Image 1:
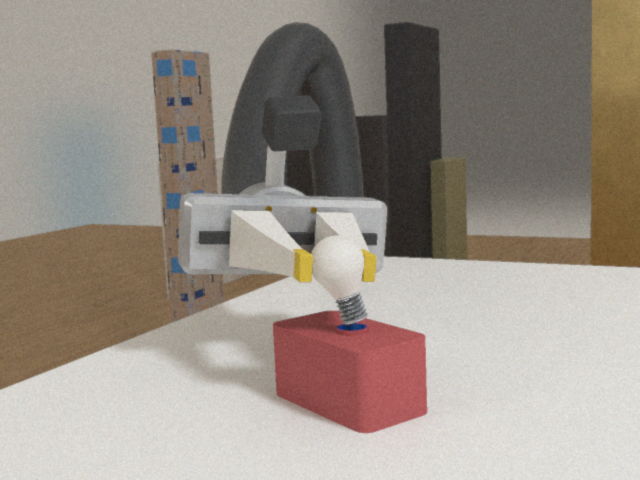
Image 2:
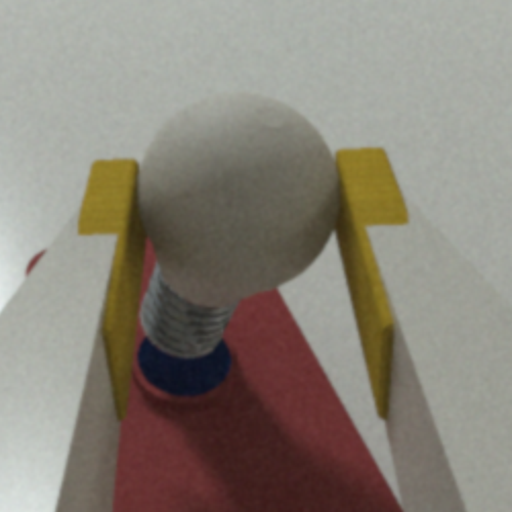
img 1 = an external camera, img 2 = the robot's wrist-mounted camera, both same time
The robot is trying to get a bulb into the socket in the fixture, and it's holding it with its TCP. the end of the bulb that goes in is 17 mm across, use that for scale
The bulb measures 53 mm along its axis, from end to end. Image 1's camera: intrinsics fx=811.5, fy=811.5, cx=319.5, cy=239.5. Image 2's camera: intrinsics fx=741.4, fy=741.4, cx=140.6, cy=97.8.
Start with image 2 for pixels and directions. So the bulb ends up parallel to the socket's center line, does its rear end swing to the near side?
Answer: no
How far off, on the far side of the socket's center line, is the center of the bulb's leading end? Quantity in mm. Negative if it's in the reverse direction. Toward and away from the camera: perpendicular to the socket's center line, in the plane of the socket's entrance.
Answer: 4
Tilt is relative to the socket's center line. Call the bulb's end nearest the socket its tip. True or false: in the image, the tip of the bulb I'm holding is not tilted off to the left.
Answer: False
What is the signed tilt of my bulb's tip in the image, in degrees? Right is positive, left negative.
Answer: -14.0°
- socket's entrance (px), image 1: (351, 326)
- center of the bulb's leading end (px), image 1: (355, 319)
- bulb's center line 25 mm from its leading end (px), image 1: (342, 281)
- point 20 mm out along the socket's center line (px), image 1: (350, 295)
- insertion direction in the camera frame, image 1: [0.04, 0.99, 0.15]
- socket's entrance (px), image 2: (184, 356)
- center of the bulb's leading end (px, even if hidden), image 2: (180, 322)
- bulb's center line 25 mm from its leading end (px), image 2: (216, 238)
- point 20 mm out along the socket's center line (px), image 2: (186, 281)
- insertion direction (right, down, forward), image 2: [0.01, 0.86, 0.51]
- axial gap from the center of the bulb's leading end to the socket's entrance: 5 mm
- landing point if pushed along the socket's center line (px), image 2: (179, 340)
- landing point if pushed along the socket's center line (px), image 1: (355, 328)
